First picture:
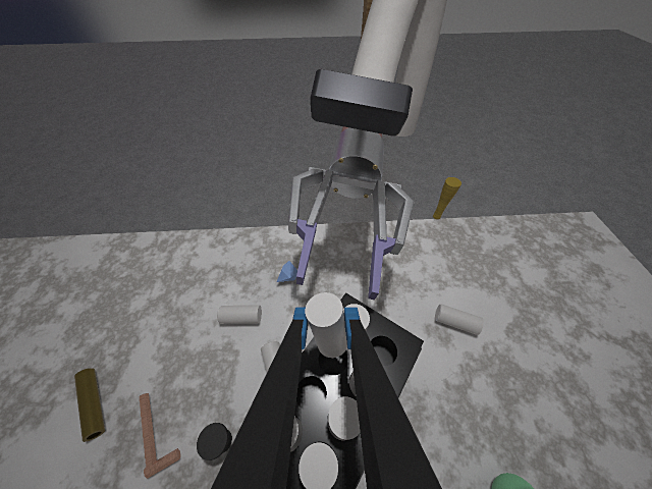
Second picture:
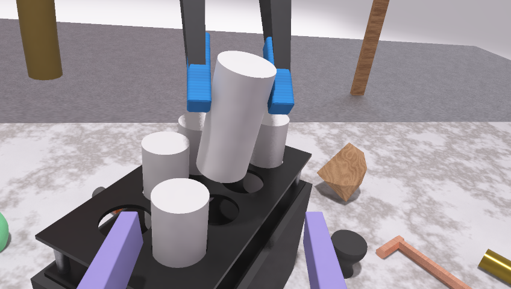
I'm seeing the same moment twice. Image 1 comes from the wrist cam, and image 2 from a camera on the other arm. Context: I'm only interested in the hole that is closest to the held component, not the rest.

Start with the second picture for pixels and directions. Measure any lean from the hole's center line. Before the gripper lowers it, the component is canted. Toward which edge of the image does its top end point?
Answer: Right

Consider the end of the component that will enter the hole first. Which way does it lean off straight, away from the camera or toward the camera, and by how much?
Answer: Away from the camera, 5°

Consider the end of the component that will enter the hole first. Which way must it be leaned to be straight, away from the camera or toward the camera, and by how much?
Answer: Toward the camera, 5°

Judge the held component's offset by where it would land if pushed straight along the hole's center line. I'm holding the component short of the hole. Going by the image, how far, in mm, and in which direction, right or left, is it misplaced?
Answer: 1 mm, right

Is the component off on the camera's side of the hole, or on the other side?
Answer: the camera's side

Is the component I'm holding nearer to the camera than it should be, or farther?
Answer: It's nearer than it should be.
